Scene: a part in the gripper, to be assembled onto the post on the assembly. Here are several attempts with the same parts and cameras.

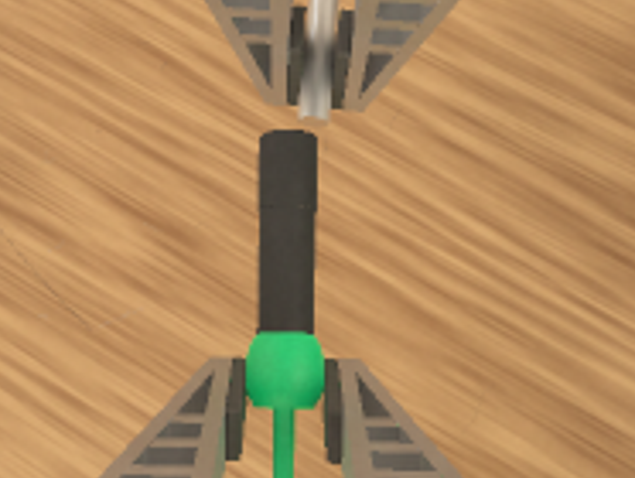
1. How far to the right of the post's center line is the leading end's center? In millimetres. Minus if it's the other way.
-4

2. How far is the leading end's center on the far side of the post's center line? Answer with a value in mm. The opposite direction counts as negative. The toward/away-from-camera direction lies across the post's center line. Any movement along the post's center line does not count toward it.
0

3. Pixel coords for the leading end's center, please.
(288, 137)

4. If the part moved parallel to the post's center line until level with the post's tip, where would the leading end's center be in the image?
(290, 119)

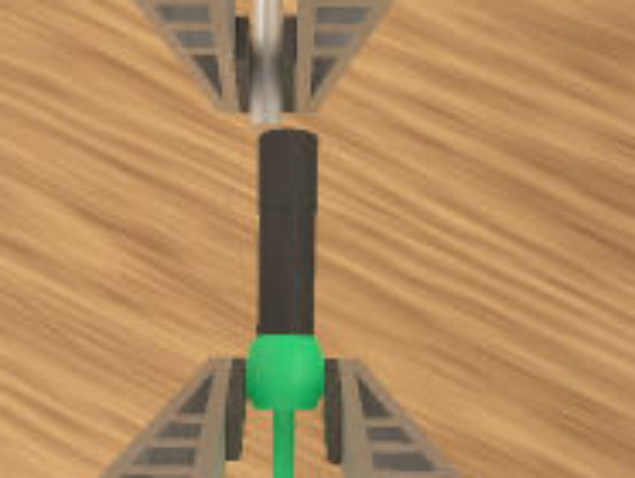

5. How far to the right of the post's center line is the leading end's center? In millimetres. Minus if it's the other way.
4

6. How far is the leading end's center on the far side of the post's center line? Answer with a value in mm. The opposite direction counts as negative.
-4

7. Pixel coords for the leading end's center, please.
(288, 136)

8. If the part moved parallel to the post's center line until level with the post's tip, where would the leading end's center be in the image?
(288, 120)

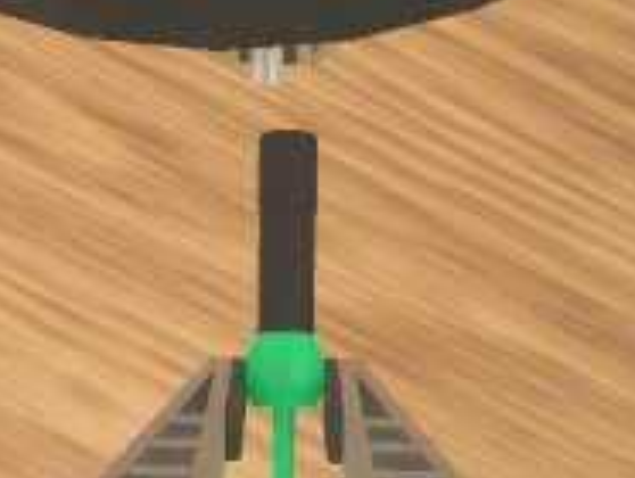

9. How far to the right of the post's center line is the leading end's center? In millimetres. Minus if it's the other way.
4

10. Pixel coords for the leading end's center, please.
(288, 137)

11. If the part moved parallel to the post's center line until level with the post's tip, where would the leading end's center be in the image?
(289, 87)

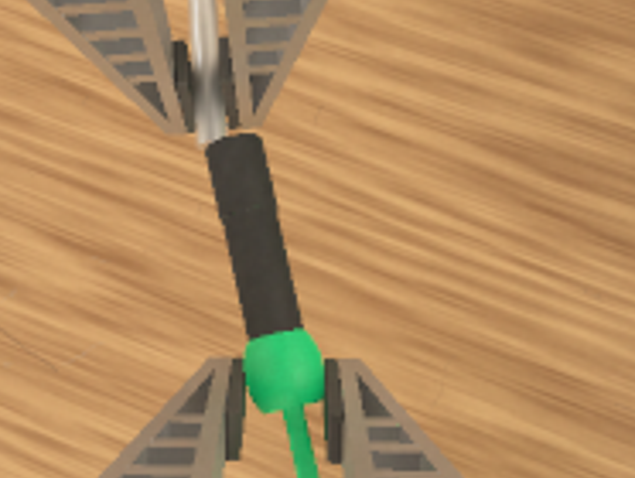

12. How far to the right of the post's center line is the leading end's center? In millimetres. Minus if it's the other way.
3

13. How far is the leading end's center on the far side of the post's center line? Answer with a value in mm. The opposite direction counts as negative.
-7

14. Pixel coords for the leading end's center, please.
(233, 143)

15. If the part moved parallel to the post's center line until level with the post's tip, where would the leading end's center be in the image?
(232, 131)

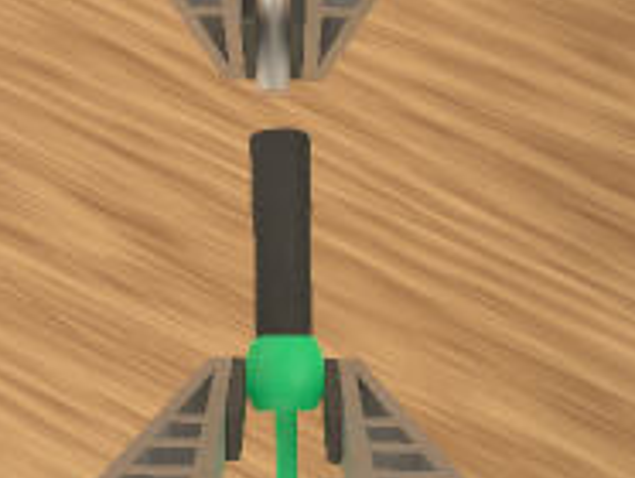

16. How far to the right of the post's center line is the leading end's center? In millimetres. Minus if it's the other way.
1

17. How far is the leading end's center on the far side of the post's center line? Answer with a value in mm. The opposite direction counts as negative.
1

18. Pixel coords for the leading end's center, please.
(279, 135)

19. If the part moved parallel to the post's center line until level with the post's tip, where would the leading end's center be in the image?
(280, 95)

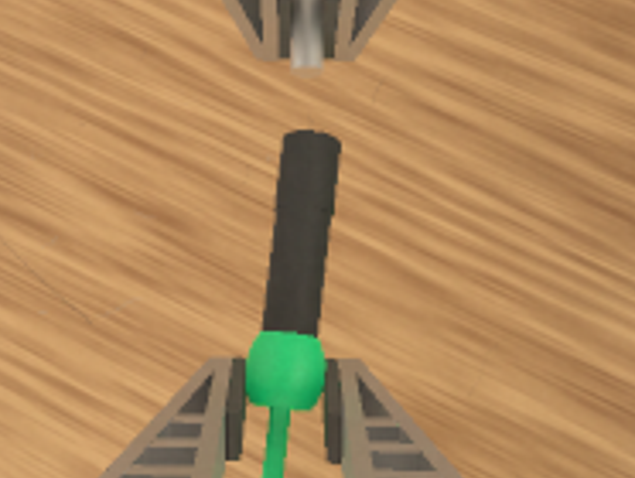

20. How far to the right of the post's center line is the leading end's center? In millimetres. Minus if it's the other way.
1

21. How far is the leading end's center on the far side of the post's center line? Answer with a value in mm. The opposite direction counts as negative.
0

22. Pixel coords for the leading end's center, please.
(312, 139)

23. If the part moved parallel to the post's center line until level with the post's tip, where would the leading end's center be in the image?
(312, 73)

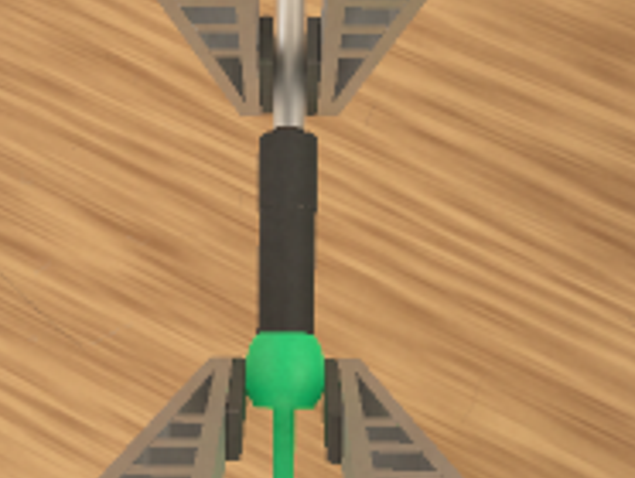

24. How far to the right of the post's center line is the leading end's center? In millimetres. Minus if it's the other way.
0

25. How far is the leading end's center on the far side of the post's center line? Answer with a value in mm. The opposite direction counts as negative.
0

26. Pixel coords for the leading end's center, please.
(288, 137)

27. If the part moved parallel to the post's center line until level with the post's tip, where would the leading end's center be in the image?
(288, 130)

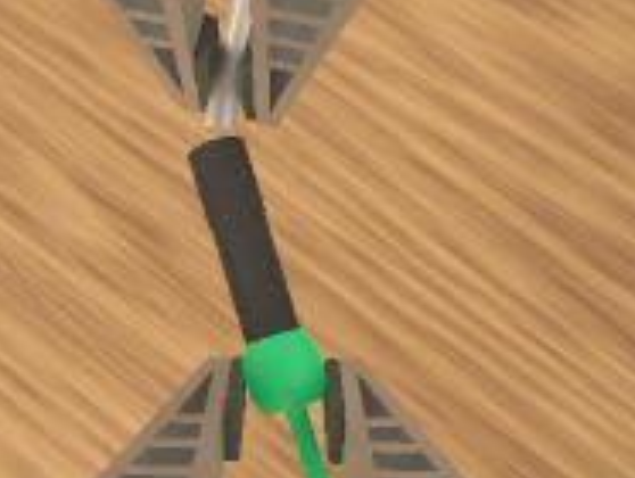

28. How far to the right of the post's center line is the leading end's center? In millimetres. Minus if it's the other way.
0

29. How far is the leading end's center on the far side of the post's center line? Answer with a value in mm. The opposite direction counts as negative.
-1

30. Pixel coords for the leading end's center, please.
(215, 147)

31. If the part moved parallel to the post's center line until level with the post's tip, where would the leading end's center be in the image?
(219, 129)
